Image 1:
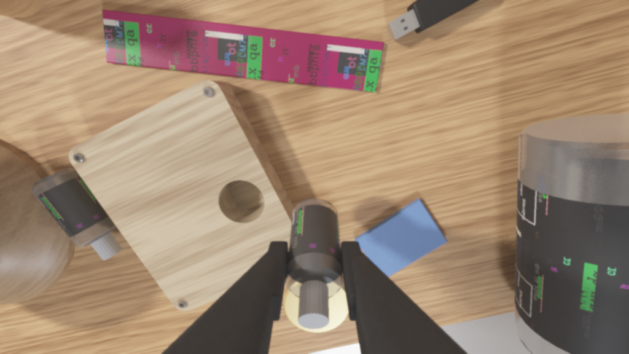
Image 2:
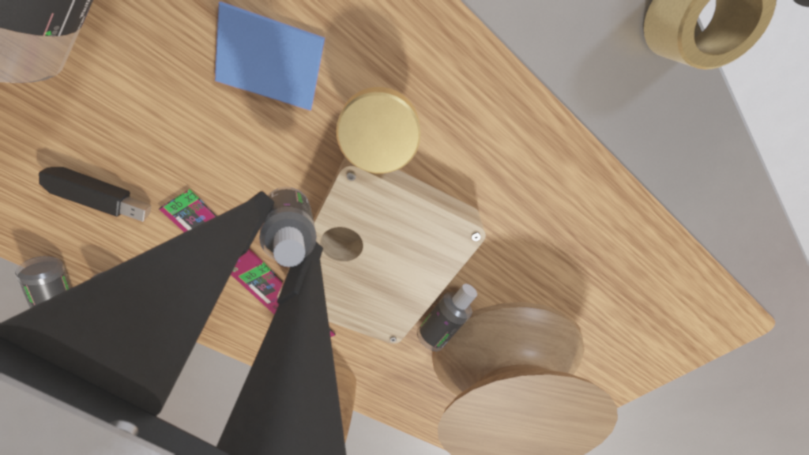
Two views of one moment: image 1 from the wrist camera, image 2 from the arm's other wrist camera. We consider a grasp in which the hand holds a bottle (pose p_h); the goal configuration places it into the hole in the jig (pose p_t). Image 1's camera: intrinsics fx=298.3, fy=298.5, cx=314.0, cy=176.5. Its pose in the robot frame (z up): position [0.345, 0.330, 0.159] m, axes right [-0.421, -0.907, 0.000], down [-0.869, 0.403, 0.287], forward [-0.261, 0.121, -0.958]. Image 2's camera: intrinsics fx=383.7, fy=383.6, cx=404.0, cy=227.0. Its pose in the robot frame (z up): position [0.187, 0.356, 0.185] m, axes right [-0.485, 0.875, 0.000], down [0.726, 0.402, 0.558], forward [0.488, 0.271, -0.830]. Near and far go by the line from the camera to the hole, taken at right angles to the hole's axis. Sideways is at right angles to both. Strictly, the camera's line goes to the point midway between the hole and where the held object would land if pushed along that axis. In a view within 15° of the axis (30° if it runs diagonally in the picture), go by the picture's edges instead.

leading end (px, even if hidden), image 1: [315, 212]
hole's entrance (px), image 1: [241, 202]
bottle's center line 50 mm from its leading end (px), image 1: [313, 318]
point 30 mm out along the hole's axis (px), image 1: [224, 229]
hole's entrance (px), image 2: [341, 244]
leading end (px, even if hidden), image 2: [286, 207]
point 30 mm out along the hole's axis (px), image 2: [333, 282]
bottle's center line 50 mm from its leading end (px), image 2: [289, 251]
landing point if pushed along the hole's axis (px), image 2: [292, 195]
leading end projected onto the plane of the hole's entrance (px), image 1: [315, 203]
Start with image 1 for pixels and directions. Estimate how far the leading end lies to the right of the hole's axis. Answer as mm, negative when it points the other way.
35
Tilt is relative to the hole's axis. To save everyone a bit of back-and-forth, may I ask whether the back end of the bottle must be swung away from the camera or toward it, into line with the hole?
Toward
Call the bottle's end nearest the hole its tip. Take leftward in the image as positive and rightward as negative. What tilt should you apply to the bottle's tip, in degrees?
-6°
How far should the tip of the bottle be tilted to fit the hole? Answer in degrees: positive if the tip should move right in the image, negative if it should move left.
+6°
